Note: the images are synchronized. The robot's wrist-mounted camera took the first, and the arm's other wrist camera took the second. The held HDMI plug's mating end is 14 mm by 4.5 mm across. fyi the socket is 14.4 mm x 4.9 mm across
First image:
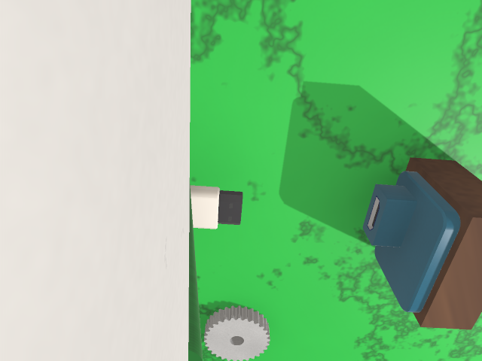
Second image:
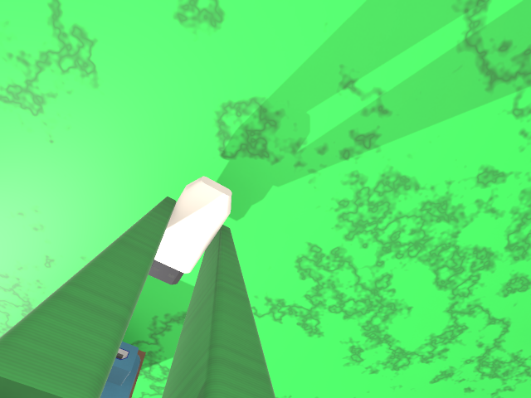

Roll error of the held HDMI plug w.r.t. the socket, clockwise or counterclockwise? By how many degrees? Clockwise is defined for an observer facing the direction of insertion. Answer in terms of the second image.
1° clockwise
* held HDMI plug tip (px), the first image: [241, 209]
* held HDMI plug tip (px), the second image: [160, 276]
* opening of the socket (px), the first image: [373, 214]
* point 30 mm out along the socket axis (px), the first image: [300, 209]
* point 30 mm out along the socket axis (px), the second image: [138, 309]
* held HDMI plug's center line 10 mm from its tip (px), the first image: [216, 208]
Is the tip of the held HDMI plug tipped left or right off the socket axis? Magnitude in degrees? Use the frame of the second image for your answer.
0°
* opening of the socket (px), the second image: [111, 350]
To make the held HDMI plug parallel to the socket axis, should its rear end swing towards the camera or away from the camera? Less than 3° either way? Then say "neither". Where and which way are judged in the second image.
neither
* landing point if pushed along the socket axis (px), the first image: [376, 218]
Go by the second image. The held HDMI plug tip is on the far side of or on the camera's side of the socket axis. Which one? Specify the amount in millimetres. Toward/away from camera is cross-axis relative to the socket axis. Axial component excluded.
3.1 mm to the camera's side
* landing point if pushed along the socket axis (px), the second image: [109, 356]
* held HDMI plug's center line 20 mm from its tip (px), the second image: [183, 239]
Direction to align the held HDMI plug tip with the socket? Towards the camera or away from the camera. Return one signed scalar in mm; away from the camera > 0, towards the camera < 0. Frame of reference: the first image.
2.7
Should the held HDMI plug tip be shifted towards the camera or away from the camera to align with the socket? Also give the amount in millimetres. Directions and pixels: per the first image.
2.7 mm away
